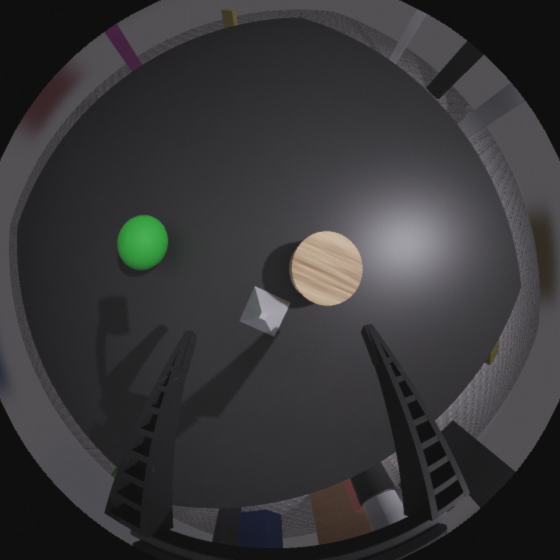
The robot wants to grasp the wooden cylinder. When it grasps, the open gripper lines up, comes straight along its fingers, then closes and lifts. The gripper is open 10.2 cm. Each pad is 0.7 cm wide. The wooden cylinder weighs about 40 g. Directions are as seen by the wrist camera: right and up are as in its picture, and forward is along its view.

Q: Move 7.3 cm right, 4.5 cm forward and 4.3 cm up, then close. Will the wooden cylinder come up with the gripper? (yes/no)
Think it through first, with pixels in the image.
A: Open fingertips: (307, 268) and (409, 266)
Their height above the table: 1.7 cm
Way in: a finger hits the wooden cylinder at (307, 280).
Answer: no
